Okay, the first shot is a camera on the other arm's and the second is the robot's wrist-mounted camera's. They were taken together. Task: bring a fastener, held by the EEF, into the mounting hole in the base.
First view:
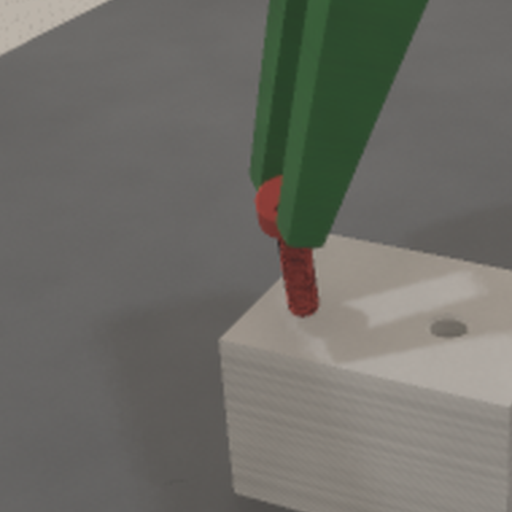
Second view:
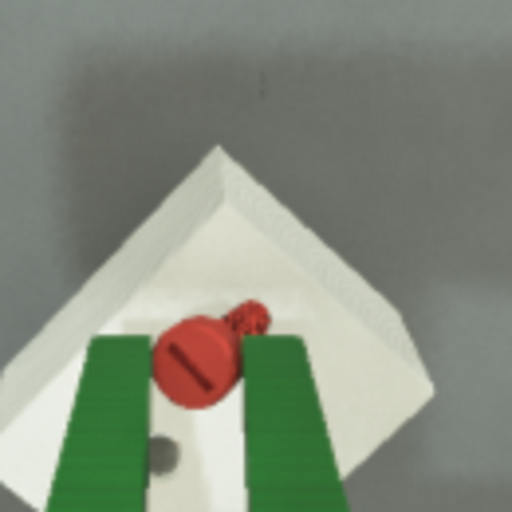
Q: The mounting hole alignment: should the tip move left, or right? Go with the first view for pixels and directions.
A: Right

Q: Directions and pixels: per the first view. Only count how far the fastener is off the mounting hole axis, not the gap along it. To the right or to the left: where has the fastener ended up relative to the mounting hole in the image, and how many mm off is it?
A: To the left, 22.2 mm

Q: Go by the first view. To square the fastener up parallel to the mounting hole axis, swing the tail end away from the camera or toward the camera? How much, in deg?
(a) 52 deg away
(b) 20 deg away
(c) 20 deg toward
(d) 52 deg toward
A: b

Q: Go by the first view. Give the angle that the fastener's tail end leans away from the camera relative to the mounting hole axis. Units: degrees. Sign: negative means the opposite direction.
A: -20

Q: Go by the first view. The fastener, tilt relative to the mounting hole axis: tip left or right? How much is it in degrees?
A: 3 deg right

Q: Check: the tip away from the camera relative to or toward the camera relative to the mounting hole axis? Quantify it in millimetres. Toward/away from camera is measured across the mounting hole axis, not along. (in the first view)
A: 5.4 mm away
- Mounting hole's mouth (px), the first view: [448, 325]
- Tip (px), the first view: [303, 305]
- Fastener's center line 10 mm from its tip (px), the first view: [297, 264]
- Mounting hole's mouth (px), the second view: [158, 458]
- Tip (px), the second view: [252, 319]
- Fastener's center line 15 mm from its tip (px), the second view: [217, 346]
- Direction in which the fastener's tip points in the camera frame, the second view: [0.30, -0.20, 0.93]
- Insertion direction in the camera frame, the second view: [-0.02, -0.36, 0.93]
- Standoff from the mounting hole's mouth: 0.9 mm
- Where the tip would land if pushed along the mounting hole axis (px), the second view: [252, 316]
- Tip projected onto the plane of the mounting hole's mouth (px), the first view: [304, 311]
